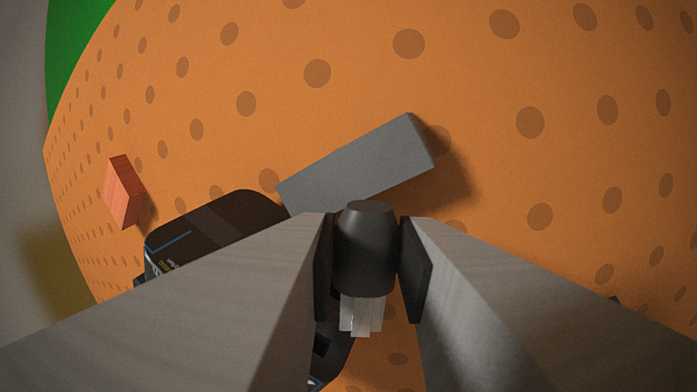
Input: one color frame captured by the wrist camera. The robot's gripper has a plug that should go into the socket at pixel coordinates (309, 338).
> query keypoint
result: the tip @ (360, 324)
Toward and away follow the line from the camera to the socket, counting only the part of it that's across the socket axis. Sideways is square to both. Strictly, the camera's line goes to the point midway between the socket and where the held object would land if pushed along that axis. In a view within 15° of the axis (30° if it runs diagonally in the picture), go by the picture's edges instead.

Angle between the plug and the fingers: 90°
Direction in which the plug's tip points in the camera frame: [-0.04, 0.96, 0.29]
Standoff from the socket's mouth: 5.6 mm
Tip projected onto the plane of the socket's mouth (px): (351, 333)

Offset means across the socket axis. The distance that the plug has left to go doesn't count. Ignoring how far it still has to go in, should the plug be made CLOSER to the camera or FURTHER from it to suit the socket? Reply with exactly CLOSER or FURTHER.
CLOSER

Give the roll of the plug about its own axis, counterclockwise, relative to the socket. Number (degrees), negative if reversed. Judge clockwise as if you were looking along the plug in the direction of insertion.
16

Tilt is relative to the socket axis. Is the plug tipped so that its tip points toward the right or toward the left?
Its tip points toward the right.

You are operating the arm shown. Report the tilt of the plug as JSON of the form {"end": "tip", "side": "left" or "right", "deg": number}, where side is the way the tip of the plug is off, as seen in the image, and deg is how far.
{"end": "tip", "side": "right", "deg": 25}
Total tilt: 26°
